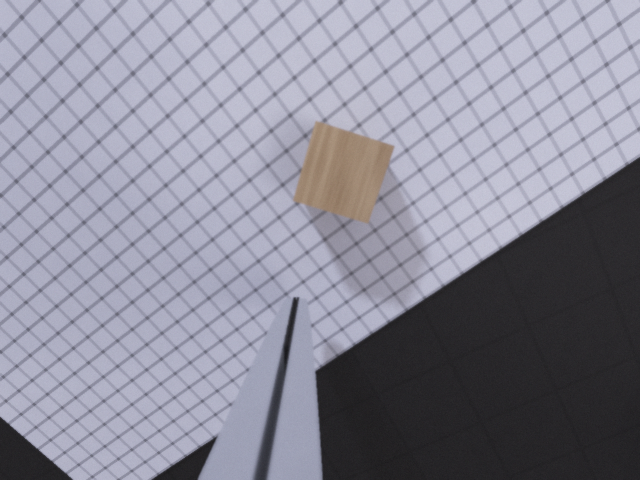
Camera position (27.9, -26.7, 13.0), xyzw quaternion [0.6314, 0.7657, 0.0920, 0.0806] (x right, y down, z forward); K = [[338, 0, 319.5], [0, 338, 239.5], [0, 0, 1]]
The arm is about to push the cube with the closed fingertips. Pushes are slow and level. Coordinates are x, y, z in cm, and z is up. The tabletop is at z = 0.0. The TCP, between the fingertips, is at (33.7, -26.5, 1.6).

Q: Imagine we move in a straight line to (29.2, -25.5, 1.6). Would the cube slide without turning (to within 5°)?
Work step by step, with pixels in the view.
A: The push goes from (297, 314) to (348, 198).
In the view, it goes mostly up.
The center of mass is at (340, 172).
The push's line passes right of the center of mass.
Pushing up, right of the center of mass, turns it counterclockwise.
Answer: No.

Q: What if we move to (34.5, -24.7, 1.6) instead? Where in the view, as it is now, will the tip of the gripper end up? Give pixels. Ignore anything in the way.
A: (340, 342)

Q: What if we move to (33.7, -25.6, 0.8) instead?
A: (319, 309)
